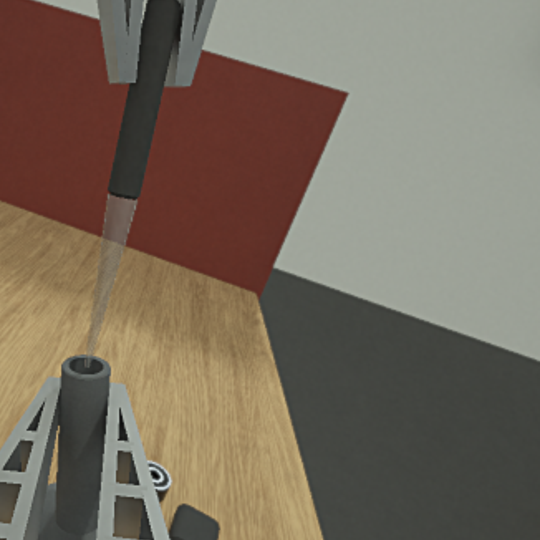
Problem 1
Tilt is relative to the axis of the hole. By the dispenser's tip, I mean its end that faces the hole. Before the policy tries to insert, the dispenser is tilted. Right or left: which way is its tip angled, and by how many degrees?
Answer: Left, 8.4 degrees
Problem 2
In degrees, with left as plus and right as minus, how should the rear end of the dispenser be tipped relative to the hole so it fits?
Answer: +8.4°
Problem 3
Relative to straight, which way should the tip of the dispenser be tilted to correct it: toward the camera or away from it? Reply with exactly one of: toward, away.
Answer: away
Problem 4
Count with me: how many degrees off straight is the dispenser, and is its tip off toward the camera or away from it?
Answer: 3.5 degrees, toward the camera.
